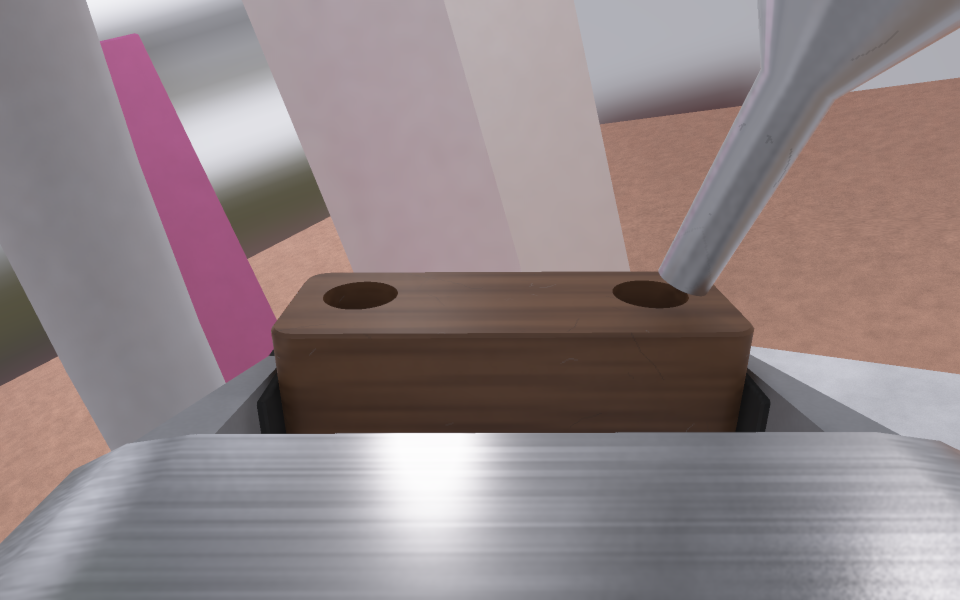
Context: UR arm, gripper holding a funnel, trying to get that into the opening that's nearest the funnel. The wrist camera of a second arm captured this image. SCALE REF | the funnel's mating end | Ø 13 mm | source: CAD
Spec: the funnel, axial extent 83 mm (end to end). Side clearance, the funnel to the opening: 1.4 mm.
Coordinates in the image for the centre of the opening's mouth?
[650, 293]

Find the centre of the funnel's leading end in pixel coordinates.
[682, 281]

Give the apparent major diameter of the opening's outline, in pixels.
77 px

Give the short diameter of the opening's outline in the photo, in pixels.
27 px

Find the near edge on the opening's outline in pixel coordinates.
[647, 307]

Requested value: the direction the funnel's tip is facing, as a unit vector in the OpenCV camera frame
[-0.32, 0.81, 0.49]

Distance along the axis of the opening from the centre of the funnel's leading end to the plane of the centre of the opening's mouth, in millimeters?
5.8 mm

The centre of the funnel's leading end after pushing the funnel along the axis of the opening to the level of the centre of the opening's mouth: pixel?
[679, 307]

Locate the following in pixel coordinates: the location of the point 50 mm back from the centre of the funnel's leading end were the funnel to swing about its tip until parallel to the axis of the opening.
[718, 3]

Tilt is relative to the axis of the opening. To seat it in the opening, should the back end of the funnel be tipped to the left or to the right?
left

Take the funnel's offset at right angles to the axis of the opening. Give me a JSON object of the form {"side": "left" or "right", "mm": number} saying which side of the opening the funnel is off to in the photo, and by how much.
{"side": "right", "mm": 6.1}

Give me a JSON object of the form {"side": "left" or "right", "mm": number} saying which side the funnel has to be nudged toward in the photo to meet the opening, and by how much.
{"side": "left", "mm": 6.1}

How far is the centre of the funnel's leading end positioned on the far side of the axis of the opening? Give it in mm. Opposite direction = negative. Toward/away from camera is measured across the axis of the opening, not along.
-6.2

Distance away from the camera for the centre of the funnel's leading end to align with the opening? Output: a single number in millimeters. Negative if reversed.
6.2
